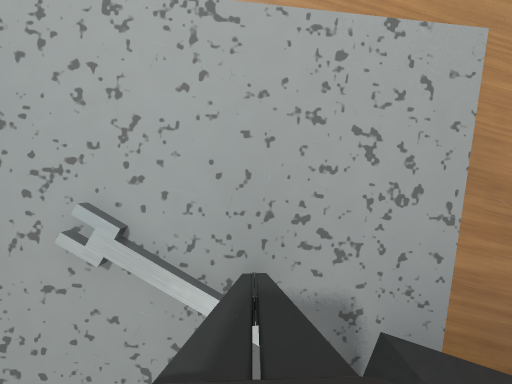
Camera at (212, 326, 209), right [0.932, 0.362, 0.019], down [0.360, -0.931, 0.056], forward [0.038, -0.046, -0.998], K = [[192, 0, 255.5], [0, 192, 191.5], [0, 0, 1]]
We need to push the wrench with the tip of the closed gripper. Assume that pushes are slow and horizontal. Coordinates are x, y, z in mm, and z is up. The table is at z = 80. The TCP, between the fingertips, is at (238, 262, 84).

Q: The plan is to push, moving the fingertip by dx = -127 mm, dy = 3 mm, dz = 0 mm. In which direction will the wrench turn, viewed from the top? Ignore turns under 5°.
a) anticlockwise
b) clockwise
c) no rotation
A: a

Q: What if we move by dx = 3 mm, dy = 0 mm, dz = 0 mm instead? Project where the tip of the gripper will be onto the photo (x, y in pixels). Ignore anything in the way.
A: (259, 285)

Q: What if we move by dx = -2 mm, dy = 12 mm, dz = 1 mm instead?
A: (257, 267)
